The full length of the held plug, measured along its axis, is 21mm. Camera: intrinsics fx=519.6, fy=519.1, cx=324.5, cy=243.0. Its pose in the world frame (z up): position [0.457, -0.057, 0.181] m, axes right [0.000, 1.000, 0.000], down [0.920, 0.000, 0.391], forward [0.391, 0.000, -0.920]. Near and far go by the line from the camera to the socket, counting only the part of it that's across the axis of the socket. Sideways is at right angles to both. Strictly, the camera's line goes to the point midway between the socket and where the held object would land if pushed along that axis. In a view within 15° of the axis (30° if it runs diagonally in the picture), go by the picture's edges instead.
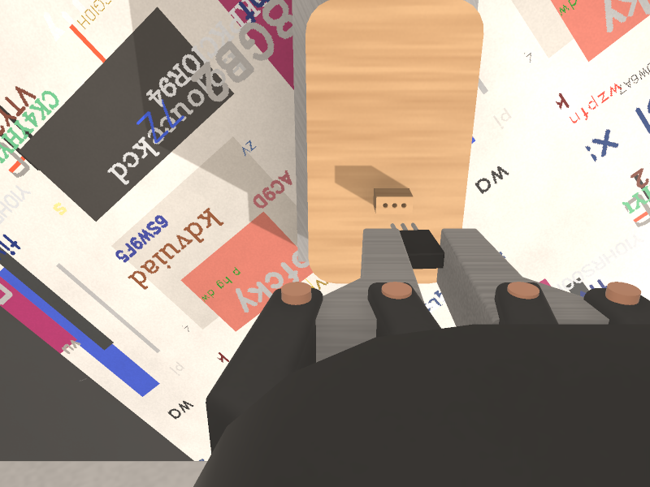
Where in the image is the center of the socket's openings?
x=394, y=205

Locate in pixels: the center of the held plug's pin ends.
x=402, y=224

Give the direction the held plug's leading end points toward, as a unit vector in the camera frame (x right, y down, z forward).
[-0.07, -0.39, 0.92]

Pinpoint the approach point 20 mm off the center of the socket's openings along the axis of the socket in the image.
x=404, y=232

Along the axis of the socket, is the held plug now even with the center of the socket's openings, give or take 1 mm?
no

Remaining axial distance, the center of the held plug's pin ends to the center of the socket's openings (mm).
16.8 mm

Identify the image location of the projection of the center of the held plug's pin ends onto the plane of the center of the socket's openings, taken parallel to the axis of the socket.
x=394, y=202

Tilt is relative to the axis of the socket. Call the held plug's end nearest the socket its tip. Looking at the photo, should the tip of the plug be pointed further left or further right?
It should be pointed further right.

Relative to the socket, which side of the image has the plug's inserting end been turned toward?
Left

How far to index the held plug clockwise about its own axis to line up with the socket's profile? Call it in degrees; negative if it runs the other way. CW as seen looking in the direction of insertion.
0

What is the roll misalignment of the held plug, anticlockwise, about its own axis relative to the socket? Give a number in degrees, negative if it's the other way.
0

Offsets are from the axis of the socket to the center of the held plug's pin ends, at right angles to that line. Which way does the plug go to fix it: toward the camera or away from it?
Away from the camera, 0.7 mm.

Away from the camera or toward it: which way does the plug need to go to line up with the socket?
away

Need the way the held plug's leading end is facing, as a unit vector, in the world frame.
[0.00, -0.07, -1.00]

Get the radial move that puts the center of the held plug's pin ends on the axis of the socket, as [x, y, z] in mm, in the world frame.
[0.8, 0.1, 0.0]

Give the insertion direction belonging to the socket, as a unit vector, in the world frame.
[0.00, 0.00, -1.00]
